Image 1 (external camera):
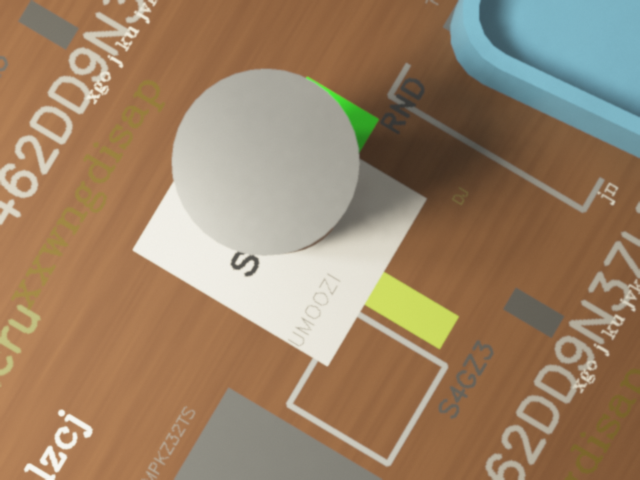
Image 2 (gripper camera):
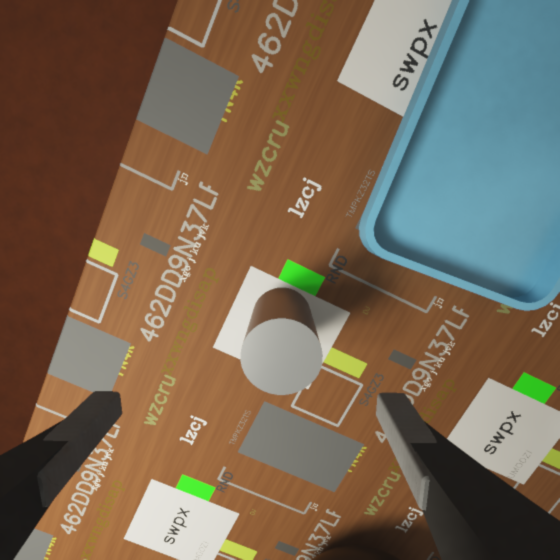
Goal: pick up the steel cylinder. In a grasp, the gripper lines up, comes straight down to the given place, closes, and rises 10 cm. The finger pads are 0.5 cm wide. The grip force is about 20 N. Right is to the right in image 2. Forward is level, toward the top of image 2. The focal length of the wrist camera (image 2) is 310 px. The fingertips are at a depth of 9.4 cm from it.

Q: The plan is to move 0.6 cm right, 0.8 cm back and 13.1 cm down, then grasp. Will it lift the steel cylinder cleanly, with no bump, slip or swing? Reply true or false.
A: false

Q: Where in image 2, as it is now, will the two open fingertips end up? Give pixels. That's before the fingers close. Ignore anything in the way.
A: [223, 304] and [330, 305]

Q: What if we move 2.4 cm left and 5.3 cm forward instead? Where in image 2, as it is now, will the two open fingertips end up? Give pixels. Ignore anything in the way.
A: [11, 226] and [297, 227]

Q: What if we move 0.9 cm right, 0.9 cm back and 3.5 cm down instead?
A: [188, 372] and [372, 373]

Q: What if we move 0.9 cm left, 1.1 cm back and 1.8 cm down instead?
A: [125, 400] and [334, 401]

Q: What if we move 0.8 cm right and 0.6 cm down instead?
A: [155, 392] and [395, 393]
